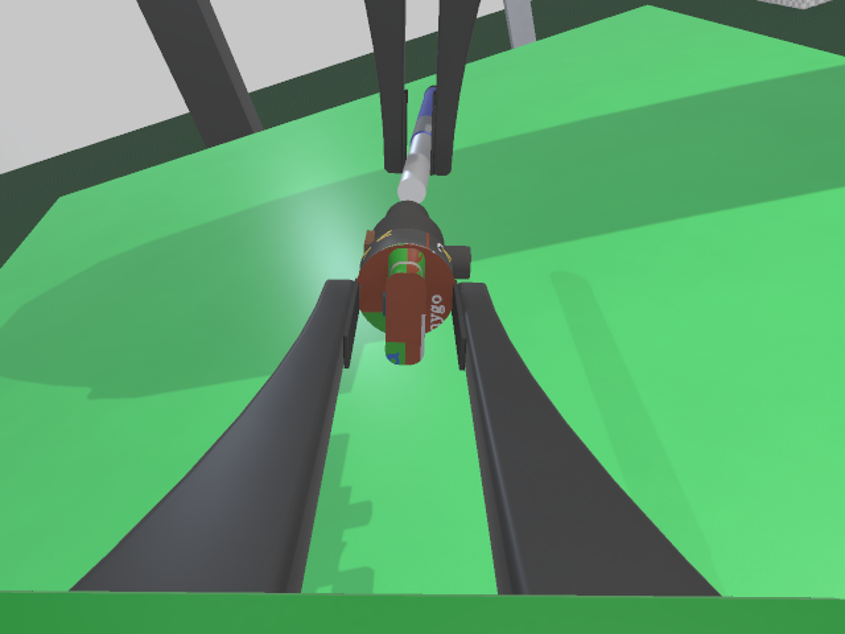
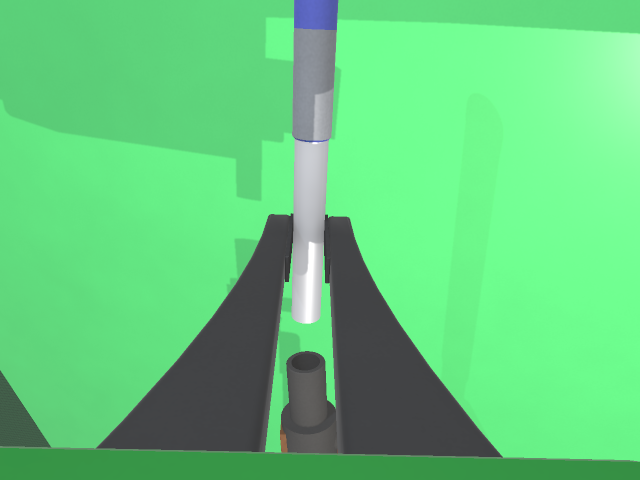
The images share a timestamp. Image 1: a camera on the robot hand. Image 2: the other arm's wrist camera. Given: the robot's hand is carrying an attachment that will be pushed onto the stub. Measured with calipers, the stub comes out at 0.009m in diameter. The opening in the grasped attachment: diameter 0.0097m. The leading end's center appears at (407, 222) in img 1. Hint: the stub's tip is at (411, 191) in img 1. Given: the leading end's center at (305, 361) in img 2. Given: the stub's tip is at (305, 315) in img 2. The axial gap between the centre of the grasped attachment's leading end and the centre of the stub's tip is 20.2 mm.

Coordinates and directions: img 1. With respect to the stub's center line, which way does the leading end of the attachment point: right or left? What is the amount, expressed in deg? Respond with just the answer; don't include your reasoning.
left, 3 degrees
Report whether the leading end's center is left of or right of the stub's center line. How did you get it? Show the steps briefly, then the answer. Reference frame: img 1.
Leading end at (407, 222), stub at (411, 191)
Gap along the axis ≈ 20.2 mm
Pushed straight on, it lands at (412, 198)
Its miss has a component of 2.7 px right
Scale that way ≈ 3.17 px/mm
Offset = 2.7 / 3.17 = 0.9 mm
=> right
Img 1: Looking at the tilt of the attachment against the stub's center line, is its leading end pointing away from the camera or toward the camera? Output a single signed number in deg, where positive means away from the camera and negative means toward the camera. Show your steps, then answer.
If it were straight, the attachment would be seen about 22° from end-on
It's seen about 17° from end-on
Its tail end leans 22 - 17 = 5° toward the camera, so its leading end points away from the camera
=> 5
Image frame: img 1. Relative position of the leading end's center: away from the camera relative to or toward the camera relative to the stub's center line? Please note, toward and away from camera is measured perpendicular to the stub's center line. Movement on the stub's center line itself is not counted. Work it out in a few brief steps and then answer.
Img 1: leading end at (407, 222), stub at (411, 191)
Img 2: leading end at (305, 361), stub at (305, 315)
Let g be the gap along the axis, d the offset away from img 1's camera, and s the offset to the right in img 1
s ≈ 0.8 mm
In img 1 it looks 8.7 mm out along the axis: 0.34 g + 0.94 d - 0.01 s = 8.7
In img 2 it looks 15.4 mm out along the axis: 0.83 g - 0.55 d - 0.11 s = 15.4
Solving: g = 20.0 mm, d = 2.0 mm
=> away
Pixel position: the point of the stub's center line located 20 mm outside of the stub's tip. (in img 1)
(406, 215)
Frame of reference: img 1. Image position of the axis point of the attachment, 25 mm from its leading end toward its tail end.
(406, 251)
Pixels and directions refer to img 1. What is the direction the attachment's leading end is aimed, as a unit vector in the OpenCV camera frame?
[-0.02, -0.43, 0.90]
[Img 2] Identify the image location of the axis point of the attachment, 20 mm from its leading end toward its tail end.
(308, 410)
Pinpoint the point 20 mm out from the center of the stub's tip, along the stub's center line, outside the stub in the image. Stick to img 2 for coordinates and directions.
(304, 365)
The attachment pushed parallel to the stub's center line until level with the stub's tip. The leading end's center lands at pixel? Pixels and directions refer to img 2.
(307, 311)
